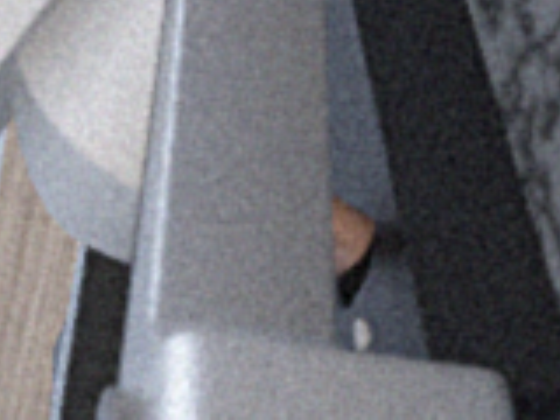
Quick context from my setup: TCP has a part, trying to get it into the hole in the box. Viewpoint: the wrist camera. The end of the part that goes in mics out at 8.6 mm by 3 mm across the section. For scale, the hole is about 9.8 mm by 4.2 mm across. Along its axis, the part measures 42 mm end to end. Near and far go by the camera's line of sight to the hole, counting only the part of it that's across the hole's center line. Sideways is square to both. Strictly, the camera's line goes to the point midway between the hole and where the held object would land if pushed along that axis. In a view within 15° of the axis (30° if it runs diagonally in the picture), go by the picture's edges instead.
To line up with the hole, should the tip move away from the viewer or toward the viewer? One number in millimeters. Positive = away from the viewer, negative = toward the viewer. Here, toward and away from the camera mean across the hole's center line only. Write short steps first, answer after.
Tip at (356, 250), hole at (350, 260)
Gap along the axis ≈ 1.3 mm
Pushed straight in, it lands at (372, 249)
Its miss has a component of 22.1 px toward the viewer
Scale that way ≈ 4.33 px/mm
Offset = 22.1 / 4.33 = 5.1 mm
Answer: +5.1

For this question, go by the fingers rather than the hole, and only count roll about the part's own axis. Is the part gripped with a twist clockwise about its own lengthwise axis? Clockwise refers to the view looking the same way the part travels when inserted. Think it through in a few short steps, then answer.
Across its tip, its midline runs from (347, 268) to (365, 231)
Square in the fingers, that would run from (349, 266) to (363, 233)
So it's rolled about 16° clockwise
Answer: Yes

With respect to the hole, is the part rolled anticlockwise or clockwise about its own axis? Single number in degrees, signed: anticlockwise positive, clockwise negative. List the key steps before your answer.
Across its tip, its midline runs from (347, 268) to (365, 231)
Matched to the hole, that would run from (349, 266) to (363, 233)
So it's rolled about 17° clockwise
Answer: -17

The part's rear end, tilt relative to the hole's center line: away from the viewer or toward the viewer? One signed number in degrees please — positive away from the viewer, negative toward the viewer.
+10
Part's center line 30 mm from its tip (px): (31, 27)
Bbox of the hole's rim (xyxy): [332, 211, 370, 308]
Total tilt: 35 deg
